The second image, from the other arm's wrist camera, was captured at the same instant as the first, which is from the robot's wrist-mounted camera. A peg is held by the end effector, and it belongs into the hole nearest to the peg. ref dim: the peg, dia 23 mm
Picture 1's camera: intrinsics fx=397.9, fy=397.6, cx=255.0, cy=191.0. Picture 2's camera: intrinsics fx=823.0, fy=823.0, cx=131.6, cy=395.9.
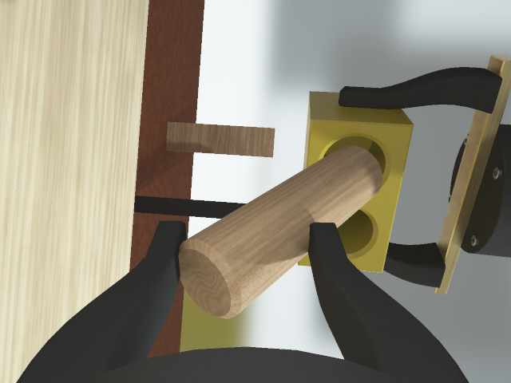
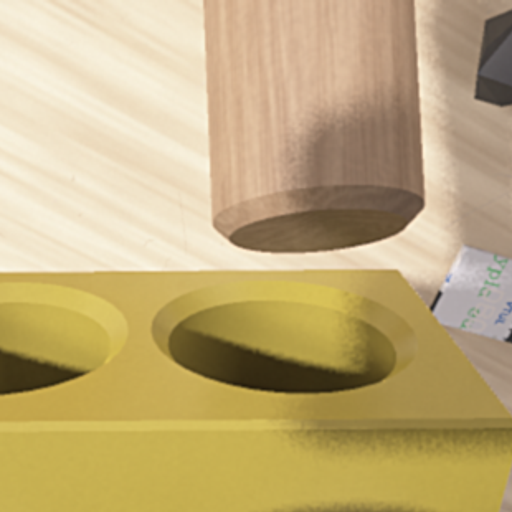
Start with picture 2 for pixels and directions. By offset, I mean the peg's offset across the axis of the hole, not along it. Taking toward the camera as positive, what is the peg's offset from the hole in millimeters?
-1 mm

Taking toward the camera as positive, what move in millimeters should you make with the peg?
1 mm

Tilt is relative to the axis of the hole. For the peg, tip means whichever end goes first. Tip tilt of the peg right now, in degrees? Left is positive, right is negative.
-8°

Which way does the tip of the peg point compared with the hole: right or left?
Right

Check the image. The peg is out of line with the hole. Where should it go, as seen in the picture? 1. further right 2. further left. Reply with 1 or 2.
2

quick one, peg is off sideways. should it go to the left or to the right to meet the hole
to the left

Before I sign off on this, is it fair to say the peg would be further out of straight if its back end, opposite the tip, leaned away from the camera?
Yes

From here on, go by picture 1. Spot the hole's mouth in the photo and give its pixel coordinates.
[353, 167]

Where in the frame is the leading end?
[356, 172]

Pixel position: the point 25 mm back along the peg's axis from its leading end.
[323, 196]

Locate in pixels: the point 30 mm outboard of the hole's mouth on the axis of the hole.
[362, 201]

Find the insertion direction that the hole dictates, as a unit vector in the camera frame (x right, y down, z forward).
[0.11, -0.46, 0.88]

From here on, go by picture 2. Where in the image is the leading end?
[316, 233]

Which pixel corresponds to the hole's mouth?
[281, 329]

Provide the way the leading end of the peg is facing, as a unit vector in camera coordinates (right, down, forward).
[0.03, 1.00, -0.06]

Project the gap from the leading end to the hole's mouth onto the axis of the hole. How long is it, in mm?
11 mm

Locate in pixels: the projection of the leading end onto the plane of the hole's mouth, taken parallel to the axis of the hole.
[306, 327]

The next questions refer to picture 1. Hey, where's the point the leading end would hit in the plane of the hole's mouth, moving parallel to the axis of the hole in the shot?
[353, 160]
